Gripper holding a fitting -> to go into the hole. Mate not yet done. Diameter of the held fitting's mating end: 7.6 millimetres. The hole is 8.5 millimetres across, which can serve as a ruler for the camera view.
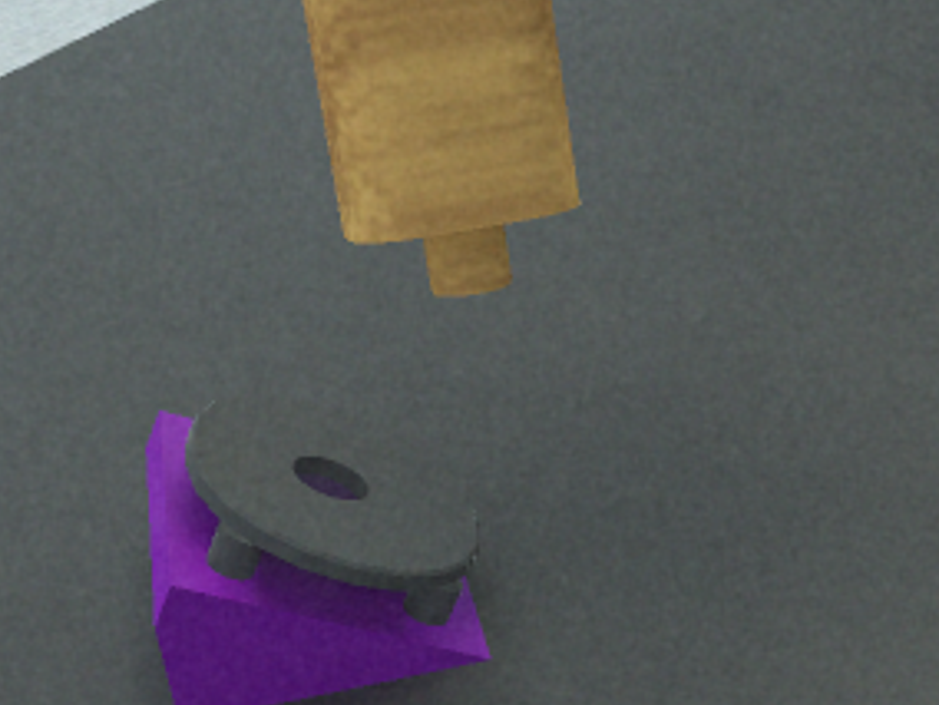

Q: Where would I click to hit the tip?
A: [472, 288]
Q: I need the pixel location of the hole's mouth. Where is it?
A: [330, 477]
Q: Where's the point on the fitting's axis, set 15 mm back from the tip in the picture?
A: [446, 127]
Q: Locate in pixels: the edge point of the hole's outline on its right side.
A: [368, 493]
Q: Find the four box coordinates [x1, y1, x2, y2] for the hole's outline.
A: [292, 456, 368, 500]
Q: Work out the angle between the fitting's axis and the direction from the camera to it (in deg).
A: 81
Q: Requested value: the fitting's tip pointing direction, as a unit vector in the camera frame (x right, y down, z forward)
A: [0.13, 0.95, 0.27]
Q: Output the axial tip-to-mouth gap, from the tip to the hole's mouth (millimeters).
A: 30
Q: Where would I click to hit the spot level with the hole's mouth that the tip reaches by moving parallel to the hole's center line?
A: [361, 550]
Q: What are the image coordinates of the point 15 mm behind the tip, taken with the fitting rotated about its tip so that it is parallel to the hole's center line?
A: [533, 143]
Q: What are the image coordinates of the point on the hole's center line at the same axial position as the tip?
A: [433, 226]
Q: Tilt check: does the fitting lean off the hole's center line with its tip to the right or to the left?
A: right
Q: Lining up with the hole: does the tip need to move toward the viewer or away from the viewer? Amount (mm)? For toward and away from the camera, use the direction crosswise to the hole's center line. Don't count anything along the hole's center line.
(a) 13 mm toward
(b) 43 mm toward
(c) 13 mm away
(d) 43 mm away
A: c
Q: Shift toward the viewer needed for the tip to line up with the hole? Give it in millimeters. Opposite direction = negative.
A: -13
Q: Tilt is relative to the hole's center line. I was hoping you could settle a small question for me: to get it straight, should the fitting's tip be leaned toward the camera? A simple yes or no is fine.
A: No
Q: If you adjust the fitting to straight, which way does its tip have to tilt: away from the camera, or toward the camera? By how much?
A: Away from the camera, 9 degrees
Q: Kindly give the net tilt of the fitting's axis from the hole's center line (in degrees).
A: 32
